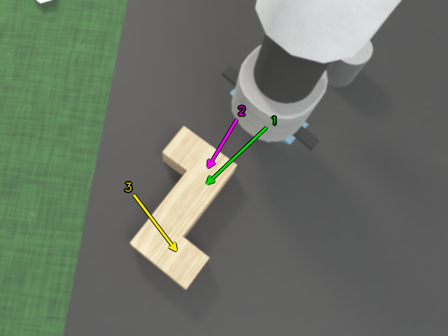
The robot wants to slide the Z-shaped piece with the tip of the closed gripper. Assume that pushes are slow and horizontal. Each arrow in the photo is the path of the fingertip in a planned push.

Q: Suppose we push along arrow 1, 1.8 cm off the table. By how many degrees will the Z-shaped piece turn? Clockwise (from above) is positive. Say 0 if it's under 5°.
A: 0
